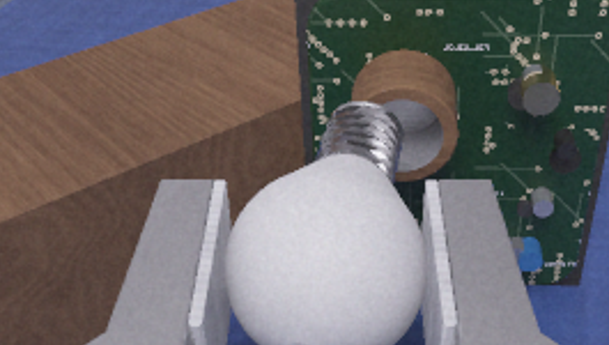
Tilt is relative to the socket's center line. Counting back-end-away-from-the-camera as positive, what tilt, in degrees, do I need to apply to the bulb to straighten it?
-12 degrees
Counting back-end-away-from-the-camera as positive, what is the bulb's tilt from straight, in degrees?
12 degrees
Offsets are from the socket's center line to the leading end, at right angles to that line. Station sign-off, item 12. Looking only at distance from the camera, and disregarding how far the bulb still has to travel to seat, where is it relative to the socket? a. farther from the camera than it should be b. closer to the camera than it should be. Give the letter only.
b
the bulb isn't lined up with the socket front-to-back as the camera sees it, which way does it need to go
back, away from the camera
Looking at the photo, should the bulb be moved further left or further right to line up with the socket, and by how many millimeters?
Further right, 6.6 mm
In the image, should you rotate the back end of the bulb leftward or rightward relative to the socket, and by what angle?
Rightward, 8°
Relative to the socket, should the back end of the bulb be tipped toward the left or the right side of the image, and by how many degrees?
Toward the right side, 8 degrees
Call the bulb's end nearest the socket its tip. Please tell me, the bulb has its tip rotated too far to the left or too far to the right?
Too far to the right.
